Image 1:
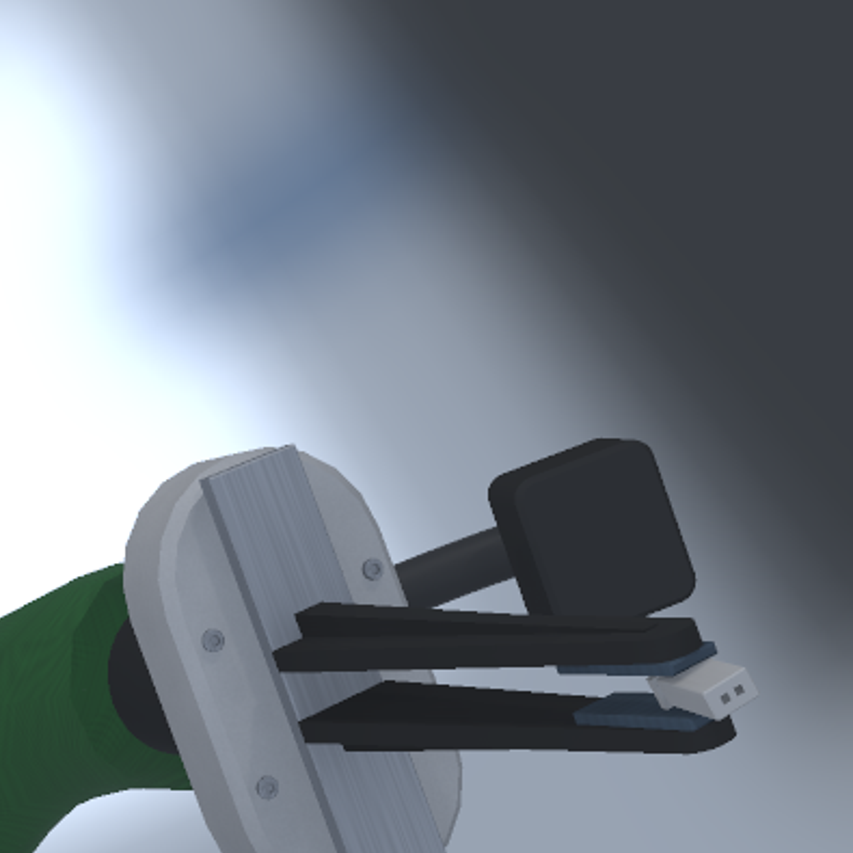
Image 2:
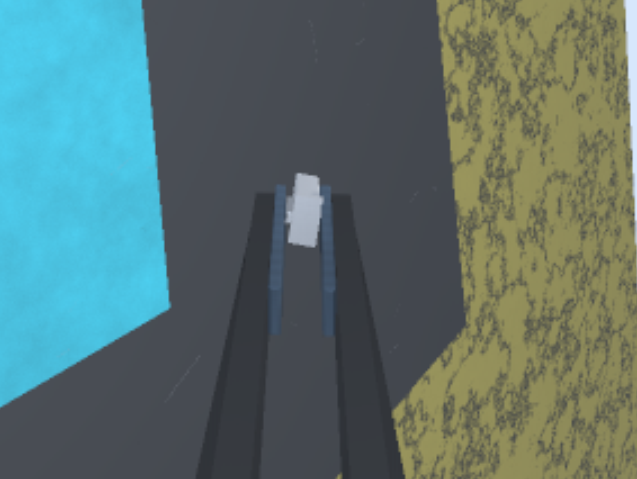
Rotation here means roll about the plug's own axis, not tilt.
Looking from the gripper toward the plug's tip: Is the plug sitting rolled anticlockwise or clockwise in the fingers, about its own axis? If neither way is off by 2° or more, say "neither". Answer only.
clockwise

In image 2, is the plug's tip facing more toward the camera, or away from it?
away

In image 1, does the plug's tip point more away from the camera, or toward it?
toward
